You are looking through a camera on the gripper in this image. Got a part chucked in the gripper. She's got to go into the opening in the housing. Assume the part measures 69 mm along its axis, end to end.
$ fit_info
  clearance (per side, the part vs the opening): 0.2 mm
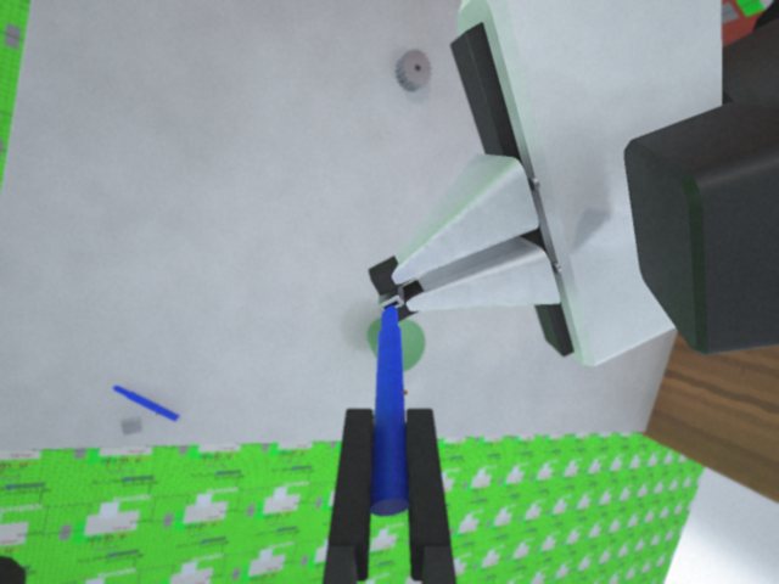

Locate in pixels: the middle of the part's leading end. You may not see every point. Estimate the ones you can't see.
(389,307)

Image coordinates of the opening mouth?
(391,305)

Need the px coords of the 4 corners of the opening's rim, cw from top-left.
(382,307), (396,300), (399,303), (385,310)

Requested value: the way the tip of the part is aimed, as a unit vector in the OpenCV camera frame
[0.00, -0.50, 0.87]

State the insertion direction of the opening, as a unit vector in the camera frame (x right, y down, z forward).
[0.00, -0.50, 0.87]

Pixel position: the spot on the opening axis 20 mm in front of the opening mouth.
(391,339)

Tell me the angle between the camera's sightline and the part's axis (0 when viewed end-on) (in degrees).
32.5 deg

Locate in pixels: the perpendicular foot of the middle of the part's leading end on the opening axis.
(391,309)

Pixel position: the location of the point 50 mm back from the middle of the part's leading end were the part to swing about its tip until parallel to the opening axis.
(389,422)

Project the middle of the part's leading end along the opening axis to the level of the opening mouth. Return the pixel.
(389,303)

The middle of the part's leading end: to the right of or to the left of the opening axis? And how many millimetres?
Left, 0.5 mm

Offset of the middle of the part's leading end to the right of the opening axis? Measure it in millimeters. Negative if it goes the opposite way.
-0.5

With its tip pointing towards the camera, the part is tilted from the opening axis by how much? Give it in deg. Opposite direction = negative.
0.0

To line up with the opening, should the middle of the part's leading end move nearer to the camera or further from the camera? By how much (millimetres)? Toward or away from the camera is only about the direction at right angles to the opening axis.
Further, 1.1 mm

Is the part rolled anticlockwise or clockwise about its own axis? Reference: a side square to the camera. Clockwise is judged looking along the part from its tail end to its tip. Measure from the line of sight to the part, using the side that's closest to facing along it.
Anticlockwise

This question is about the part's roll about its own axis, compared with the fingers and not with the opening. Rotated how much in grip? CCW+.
+29.1°

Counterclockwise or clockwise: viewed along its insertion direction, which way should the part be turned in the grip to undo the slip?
It should be turned clockwise in the grip.
